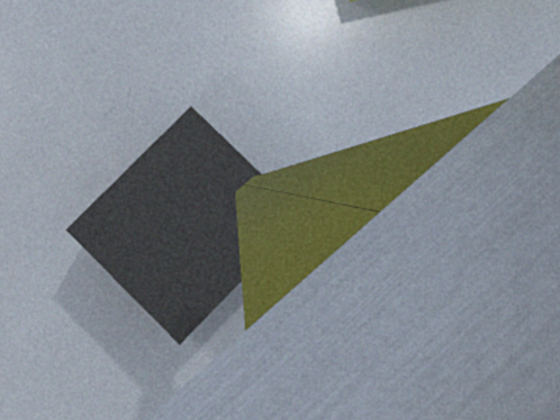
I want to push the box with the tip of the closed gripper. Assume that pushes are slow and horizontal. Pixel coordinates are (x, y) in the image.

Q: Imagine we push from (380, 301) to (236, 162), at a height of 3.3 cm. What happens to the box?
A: It slides, and turns counterclockwise by about 35° (seen from above).
